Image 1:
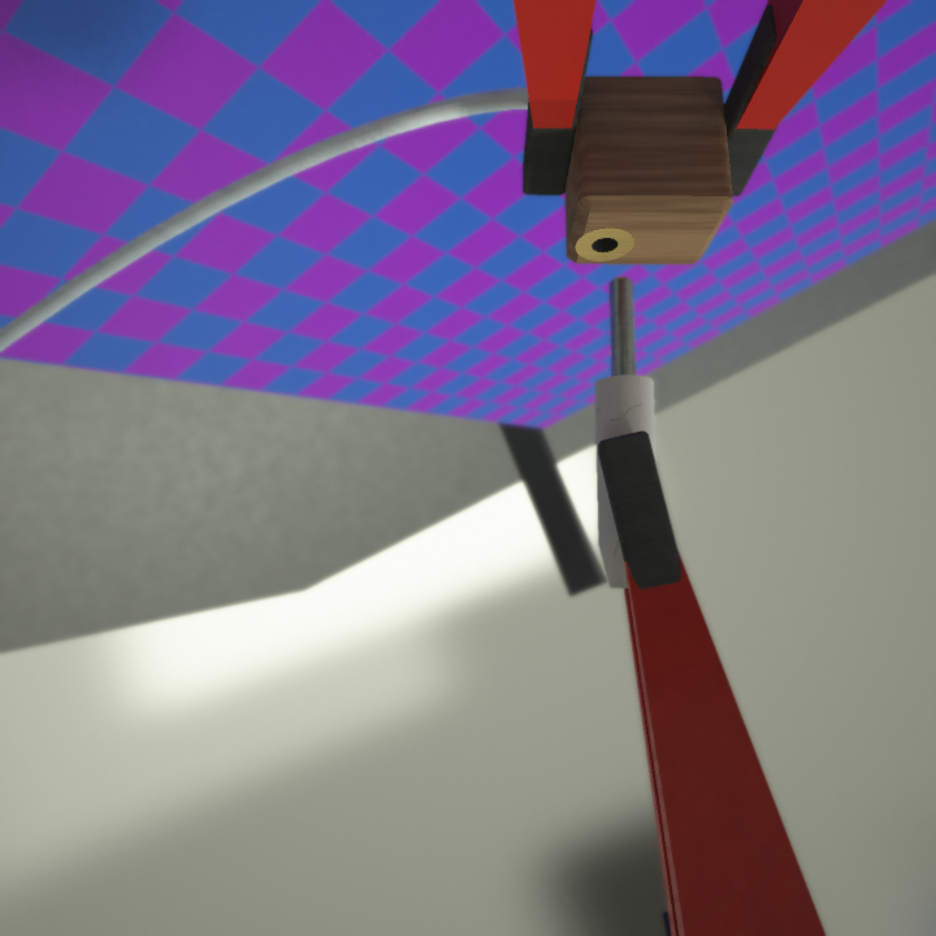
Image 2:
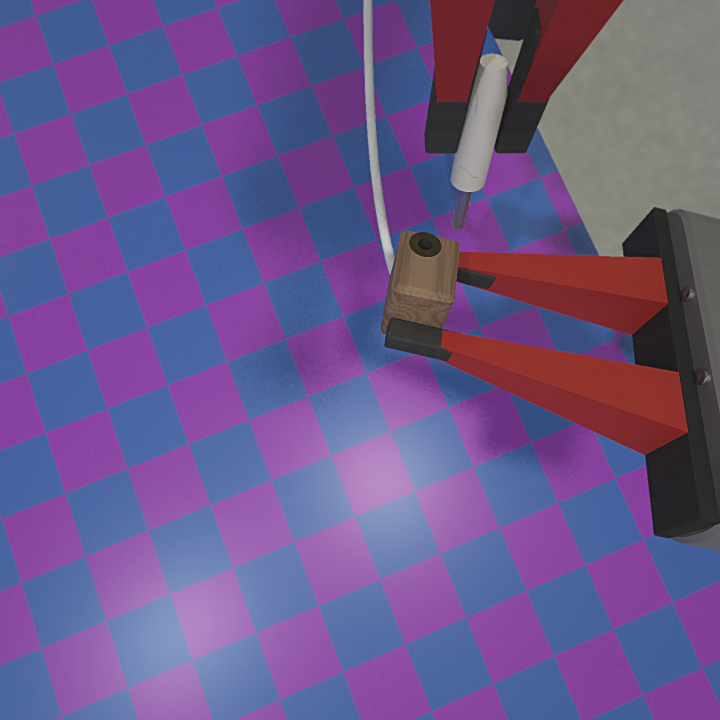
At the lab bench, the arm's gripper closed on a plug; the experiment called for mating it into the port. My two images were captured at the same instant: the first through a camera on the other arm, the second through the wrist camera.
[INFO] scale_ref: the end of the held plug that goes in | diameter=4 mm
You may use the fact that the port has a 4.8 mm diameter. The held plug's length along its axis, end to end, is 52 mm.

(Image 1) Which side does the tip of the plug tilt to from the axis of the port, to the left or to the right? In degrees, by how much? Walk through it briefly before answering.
Tip at (620, 280)
20 mm back along its center line: (624, 394)
If it were straight, that would be at (625, 390)
The difference has a component of 1.8 px to the left
At about 6.25 px/mm, that's 1.8 / 6.25 = 0.3 mm
Its back end leans asin(0.3 / 20) = 1° that way, so its tip points to the right
Final answer: right, 1 degree
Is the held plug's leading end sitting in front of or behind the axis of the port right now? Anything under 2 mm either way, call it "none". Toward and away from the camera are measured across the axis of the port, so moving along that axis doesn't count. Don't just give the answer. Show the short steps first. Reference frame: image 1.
Image 1: tip at (620, 280), port at (604, 245)
Image 2: tip at (457, 226), port at (425, 244)
Let g be the gap along the axis, d the offset away from image 1's camera, and s the offset to the right in image 1
s ≈ 2.5 mm
In image 1 it looks 5.9 mm out along the axis: 0.85 g + 0.53 d - 0.01 s = 5.9
In image 2 it looks 7.8 mm across the axis (right is positive): -0.94 d + 0.33 s = 7.8
Solving: g = 11.6 mm, d = -7.4 mm
Final answer: in front
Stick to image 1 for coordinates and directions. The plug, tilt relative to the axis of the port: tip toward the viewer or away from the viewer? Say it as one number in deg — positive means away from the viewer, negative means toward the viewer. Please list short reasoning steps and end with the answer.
If it were straight, the plug would be seen about 61° from end-on
It's seen about 67° from end-on
Its back end leans 67 - 61 = 6° away from the viewer, so its tip points toward the viewer
Final answer: -6
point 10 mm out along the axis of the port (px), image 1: (606, 293)
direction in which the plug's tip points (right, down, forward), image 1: [0.00, -0.99, 0.15]
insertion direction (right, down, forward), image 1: [0.02, -0.97, 0.26]
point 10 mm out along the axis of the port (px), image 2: (432, 222)
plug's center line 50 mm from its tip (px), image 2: (492, 68)
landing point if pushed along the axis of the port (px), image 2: (448, 251)
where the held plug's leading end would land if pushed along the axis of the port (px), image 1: (617, 219)
